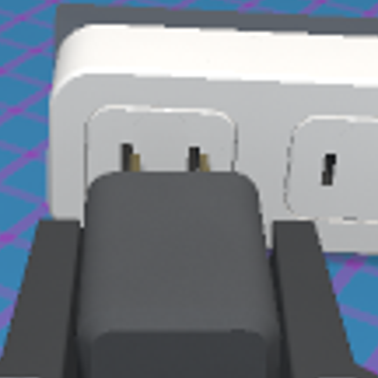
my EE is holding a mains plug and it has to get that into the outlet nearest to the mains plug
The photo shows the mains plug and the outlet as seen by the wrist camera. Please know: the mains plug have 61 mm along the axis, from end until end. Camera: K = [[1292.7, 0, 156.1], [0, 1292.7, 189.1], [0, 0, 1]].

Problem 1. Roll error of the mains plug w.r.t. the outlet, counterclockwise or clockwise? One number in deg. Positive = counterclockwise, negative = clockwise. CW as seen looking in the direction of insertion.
3
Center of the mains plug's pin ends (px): (169, 167)
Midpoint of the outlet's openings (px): (159, 161)
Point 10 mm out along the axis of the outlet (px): (159, 188)
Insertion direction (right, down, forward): [0.00, -0.51, 0.86]
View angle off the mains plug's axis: 29°
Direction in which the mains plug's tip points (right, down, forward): [-0.01, -0.51, 0.86]
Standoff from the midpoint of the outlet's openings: 2 mm
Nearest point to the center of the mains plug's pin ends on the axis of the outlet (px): (159, 167)
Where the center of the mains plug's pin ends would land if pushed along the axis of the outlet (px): (169, 161)
